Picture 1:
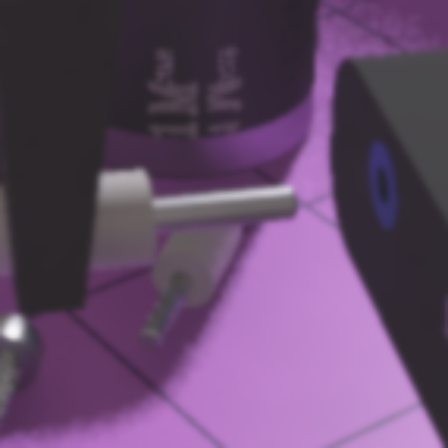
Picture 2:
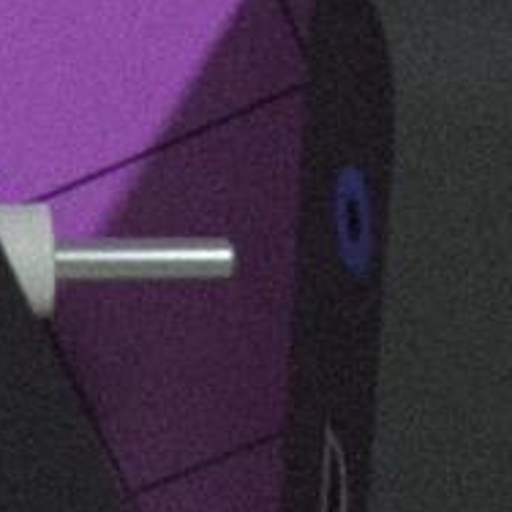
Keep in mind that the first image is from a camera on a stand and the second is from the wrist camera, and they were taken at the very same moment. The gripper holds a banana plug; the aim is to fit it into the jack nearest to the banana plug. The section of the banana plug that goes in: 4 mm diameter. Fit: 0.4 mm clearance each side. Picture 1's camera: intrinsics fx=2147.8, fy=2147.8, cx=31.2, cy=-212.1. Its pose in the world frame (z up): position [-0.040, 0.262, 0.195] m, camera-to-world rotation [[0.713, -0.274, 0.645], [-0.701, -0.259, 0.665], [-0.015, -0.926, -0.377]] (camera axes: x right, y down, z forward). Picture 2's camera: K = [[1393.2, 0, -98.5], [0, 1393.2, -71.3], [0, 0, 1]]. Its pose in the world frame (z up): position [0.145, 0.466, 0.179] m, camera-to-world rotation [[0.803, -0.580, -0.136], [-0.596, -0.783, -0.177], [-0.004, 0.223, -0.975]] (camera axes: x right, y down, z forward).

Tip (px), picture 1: (295, 202)
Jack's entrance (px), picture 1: (383, 185)
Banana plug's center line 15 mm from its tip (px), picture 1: (171, 214)
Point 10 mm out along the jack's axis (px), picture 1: (303, 192)
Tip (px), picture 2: (232, 258)
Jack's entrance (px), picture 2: (353, 219)
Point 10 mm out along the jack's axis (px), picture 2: (251, 220)
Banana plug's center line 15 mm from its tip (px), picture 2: (79, 259)
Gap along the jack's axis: 11.9 mm
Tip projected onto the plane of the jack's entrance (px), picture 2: (354, 257)
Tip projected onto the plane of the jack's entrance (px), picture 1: (392, 193)
